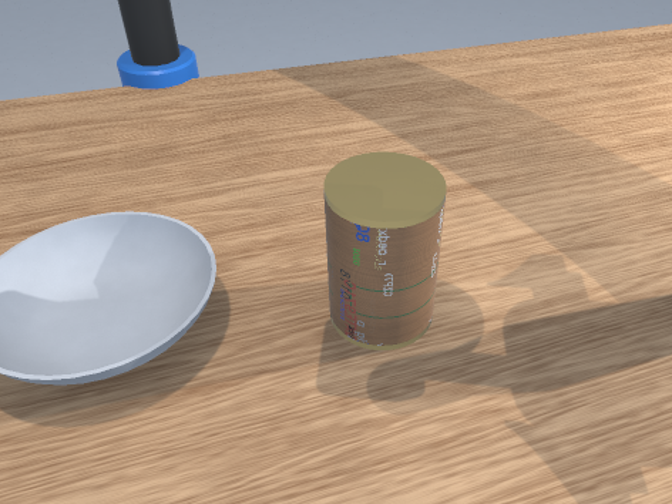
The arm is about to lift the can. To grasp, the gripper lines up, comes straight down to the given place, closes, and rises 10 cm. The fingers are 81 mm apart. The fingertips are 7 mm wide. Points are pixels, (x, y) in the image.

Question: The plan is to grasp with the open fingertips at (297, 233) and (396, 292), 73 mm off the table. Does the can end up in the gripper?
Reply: No.
